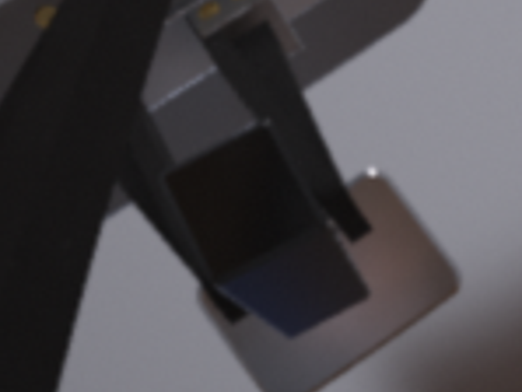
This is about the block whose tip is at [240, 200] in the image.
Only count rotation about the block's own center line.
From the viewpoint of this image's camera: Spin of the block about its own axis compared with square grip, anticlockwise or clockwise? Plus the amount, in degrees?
6.4° clockwise
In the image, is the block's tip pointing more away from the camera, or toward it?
Toward
